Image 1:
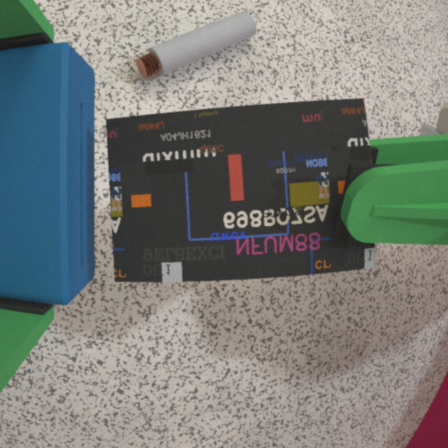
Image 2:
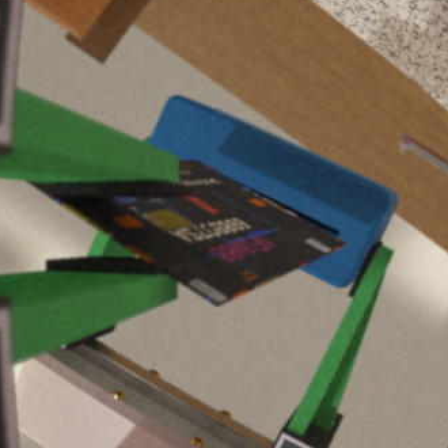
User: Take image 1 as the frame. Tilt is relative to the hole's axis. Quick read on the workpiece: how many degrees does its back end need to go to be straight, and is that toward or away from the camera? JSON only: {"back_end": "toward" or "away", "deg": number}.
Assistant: {"back_end": "away", "deg": 5.0}
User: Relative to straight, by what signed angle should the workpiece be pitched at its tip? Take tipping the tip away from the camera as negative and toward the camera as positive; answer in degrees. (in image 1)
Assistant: +5.0°
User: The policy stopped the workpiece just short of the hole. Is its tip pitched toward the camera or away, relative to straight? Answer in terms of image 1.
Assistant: Its tip is pitched away from the camera.
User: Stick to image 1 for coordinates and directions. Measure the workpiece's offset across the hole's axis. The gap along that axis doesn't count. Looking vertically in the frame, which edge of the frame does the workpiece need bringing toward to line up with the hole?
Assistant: The top edge
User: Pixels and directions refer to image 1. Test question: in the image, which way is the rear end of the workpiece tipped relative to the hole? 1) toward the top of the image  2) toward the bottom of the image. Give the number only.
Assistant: 1
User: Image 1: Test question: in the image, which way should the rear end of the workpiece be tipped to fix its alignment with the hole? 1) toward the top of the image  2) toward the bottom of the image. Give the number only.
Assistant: 2
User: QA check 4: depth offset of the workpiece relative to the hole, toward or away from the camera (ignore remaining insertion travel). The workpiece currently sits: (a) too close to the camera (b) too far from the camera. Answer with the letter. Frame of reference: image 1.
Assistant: b
